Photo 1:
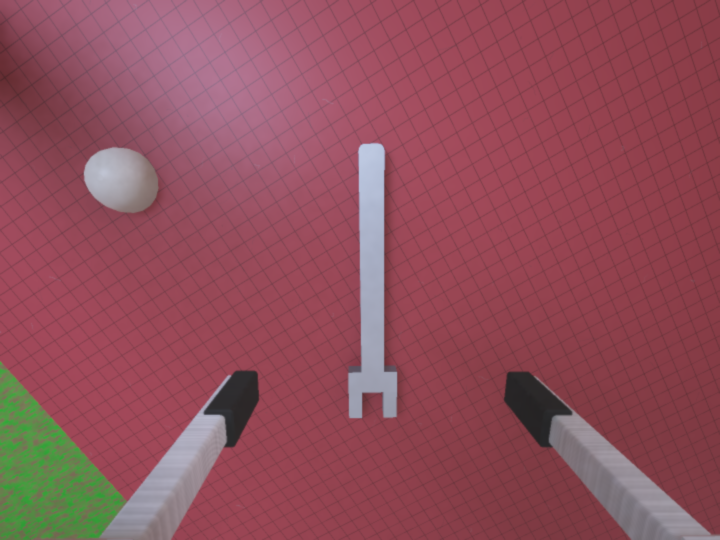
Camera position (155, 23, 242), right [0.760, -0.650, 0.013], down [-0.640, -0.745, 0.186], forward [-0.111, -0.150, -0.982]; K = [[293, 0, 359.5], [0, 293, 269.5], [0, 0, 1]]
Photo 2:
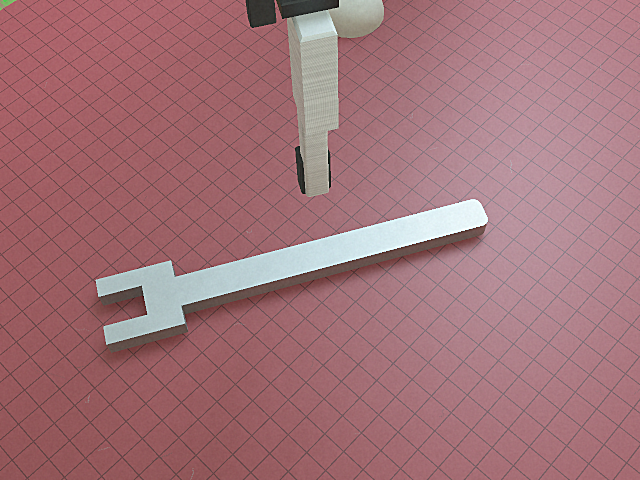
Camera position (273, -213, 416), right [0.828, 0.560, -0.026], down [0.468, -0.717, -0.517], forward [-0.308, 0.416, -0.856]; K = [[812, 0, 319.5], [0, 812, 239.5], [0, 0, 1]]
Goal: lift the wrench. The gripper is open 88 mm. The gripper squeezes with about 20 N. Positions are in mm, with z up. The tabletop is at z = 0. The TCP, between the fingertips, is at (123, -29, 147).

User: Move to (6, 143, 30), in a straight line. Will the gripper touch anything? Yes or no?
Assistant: No
